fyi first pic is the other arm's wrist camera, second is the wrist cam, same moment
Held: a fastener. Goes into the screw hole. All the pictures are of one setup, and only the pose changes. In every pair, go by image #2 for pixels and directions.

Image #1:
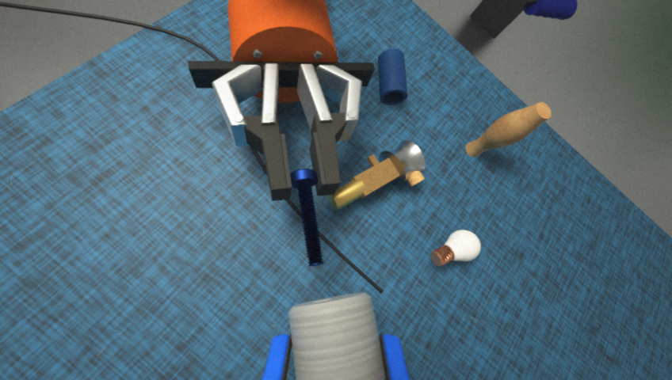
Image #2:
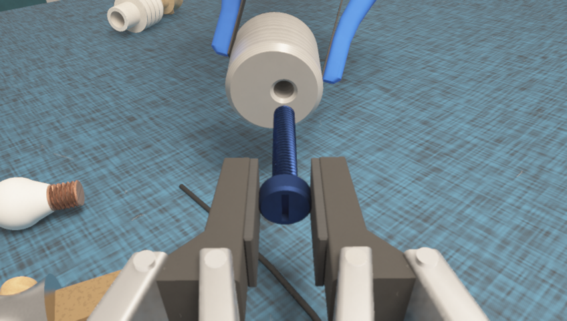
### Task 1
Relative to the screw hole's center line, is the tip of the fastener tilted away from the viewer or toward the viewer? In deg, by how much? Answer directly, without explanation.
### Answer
0 degrees

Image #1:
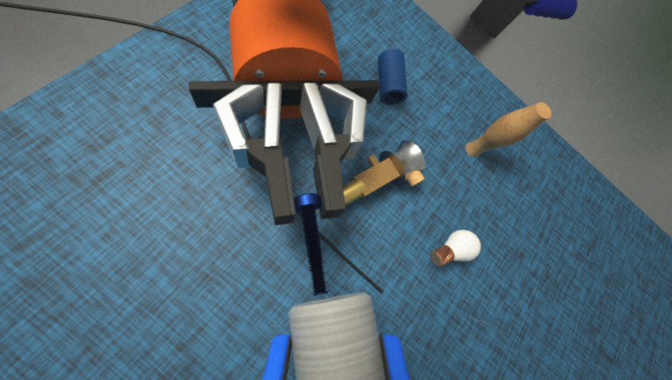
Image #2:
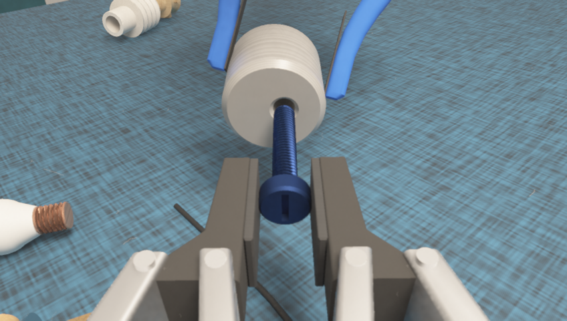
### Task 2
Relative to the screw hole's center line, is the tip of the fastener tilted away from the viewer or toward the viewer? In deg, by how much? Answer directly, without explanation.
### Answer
0 degrees

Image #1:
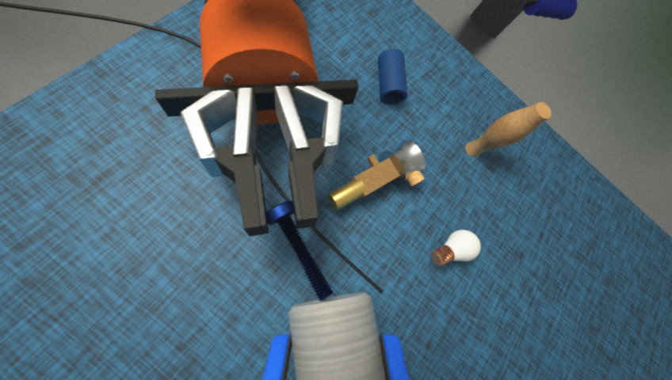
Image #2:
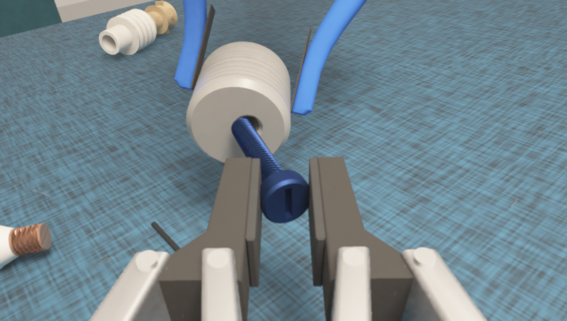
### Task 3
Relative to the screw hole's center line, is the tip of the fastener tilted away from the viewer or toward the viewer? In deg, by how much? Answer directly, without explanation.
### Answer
9 degrees away

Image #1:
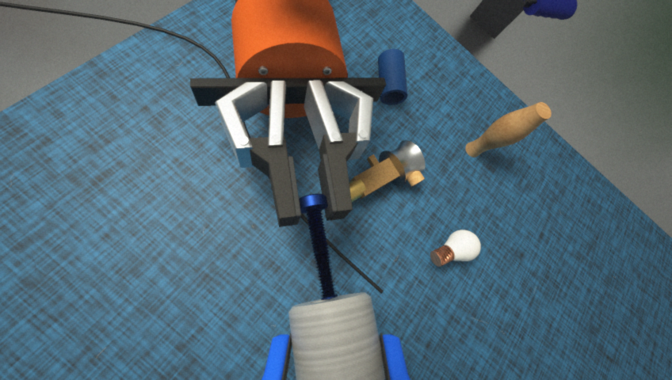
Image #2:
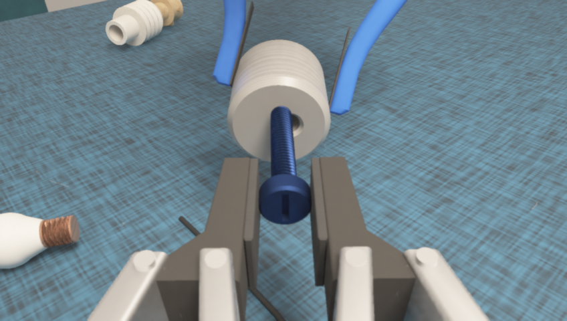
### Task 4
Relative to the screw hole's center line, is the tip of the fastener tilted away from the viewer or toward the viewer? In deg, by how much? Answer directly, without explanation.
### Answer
0 degrees

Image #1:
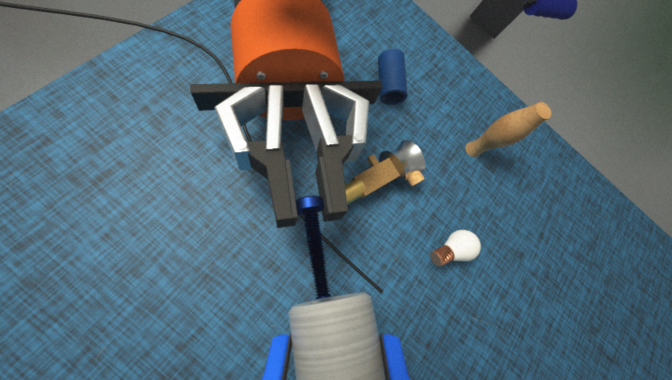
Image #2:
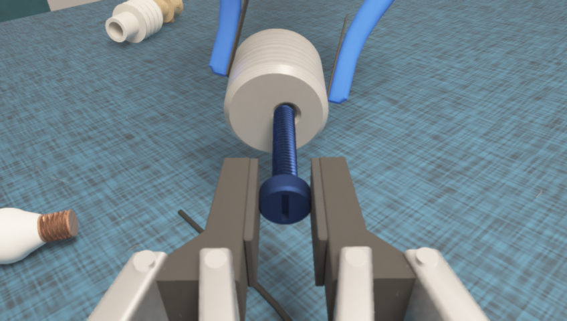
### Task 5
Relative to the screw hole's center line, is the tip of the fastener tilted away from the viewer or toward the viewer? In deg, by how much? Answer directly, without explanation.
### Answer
0 degrees

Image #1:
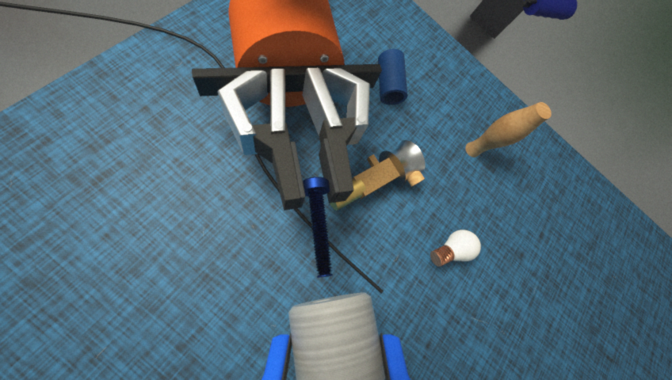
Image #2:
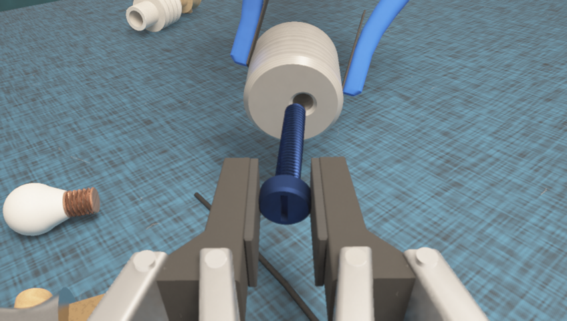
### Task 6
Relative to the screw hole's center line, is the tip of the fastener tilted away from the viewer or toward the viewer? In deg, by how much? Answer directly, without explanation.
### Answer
1 degree toward
